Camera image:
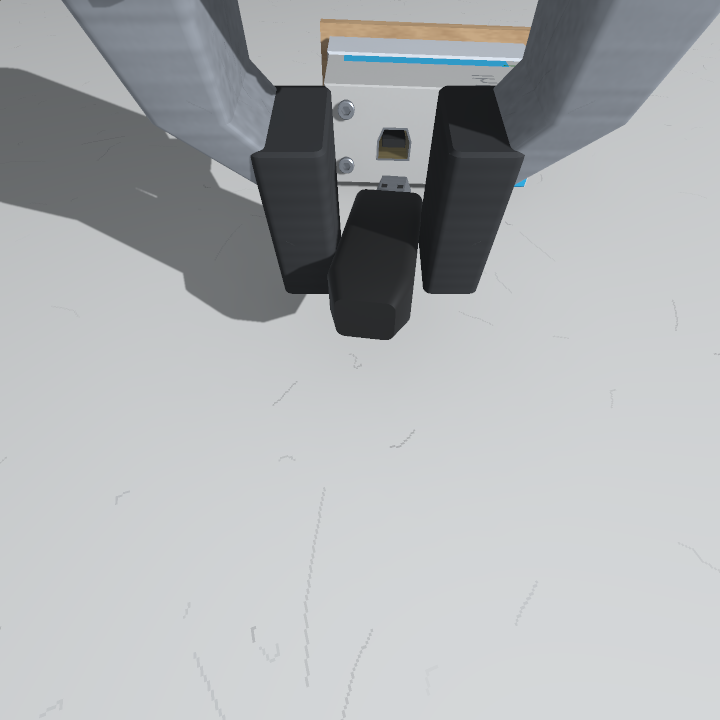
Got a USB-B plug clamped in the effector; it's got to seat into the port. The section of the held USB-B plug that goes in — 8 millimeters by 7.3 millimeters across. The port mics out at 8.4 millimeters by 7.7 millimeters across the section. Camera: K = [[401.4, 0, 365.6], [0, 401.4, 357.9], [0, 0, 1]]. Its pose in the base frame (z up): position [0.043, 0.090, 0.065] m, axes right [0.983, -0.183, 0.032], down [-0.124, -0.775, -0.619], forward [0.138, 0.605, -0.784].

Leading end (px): (393,191)
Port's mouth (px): (394,144)
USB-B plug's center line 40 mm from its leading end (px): (370,294)
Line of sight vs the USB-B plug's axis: 24°
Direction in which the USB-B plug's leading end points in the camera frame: [0.15, -0.72, 0.68]
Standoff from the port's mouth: 2.52 cm
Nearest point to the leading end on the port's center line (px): (399,192)
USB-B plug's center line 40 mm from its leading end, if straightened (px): (404,311)
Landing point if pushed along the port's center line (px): (389,143)
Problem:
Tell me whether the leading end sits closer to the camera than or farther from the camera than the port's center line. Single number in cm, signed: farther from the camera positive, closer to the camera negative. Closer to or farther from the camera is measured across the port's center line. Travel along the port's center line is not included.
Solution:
-0.06
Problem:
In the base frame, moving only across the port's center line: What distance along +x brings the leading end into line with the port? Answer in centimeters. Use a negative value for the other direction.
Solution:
0.12
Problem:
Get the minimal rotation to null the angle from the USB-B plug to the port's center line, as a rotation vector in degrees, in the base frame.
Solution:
[5, -1, 9]
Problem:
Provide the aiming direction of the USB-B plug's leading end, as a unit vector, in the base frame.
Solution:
[0.33, 0.94, -0.08]
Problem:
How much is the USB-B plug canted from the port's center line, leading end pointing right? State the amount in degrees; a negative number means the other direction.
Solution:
8
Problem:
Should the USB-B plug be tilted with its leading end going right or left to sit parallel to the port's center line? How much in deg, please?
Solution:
Left, 8°
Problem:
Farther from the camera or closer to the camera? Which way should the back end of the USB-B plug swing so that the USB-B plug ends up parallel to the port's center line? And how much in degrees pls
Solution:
Farther, 6°
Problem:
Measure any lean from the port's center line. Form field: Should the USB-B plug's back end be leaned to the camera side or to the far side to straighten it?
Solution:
The back end should be leaned 6° to the far side.
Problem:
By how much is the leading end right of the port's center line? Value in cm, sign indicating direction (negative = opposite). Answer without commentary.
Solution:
-0.12
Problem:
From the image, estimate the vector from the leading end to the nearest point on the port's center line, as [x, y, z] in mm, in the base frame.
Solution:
[1.2, -0.2, -0.4]
